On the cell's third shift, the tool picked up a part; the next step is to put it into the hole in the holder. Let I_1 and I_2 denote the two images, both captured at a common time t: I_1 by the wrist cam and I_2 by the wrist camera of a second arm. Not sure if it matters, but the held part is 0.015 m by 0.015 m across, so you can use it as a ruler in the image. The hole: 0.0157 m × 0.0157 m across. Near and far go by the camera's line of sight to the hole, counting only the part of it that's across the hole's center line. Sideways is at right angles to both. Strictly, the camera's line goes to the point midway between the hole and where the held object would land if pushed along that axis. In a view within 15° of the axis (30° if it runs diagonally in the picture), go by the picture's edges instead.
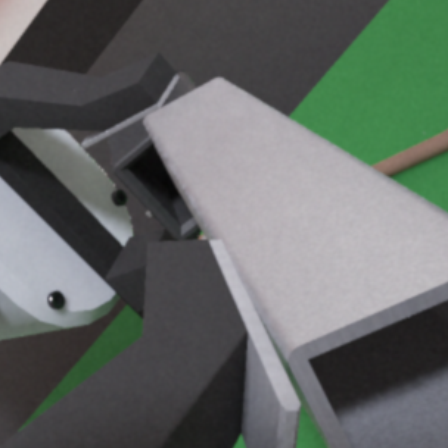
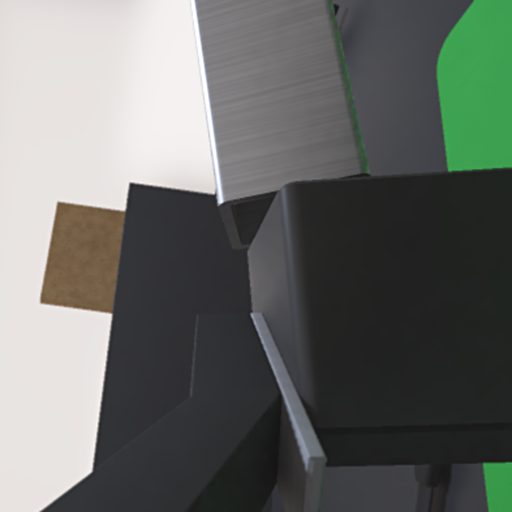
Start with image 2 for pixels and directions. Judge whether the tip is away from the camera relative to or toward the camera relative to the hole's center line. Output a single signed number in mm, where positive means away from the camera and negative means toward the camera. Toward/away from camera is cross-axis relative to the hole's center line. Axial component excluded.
3.9

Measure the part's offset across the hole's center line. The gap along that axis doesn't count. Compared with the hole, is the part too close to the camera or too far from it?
Too far

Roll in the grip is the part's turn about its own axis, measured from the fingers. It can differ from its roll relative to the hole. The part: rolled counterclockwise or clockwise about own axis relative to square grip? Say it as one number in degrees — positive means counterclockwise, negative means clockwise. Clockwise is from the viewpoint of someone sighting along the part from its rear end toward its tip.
26

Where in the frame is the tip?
[292, 216]

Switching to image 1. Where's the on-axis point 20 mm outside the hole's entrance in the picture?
[211, 217]

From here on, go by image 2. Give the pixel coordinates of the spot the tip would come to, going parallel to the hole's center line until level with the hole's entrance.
[295, 237]

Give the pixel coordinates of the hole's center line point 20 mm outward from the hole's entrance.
[341, 41]

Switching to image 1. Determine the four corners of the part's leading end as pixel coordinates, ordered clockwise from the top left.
[140, 119], [222, 74], [258, 151], [178, 191]

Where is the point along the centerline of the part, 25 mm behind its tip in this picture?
[235, 173]

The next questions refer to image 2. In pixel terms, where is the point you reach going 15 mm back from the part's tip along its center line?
[272, 101]

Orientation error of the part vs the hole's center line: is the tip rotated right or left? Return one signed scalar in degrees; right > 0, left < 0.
4

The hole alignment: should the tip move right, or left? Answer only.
Right

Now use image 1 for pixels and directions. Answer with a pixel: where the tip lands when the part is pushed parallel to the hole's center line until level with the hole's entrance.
[197, 130]

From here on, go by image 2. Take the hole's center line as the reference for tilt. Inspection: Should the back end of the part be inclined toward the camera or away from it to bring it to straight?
The back end should be inclined 3° toward the camera.

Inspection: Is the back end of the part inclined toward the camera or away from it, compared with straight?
The back end is inclined 3° away from the camera.

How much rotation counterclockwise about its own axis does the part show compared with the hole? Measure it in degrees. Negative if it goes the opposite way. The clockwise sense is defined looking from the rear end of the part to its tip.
-13

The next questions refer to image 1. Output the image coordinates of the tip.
[199, 135]

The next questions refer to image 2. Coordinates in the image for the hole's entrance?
[363, 216]

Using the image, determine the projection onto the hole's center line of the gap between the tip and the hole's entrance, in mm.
2.5

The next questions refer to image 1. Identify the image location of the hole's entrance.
[189, 173]

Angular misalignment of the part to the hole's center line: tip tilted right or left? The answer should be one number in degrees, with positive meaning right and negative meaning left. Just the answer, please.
-3

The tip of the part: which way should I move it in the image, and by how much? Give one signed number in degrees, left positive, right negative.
-3°

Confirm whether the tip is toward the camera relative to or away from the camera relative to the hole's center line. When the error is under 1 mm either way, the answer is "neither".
Toward

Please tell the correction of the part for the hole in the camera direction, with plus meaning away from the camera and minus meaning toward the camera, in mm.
+6.6 mm
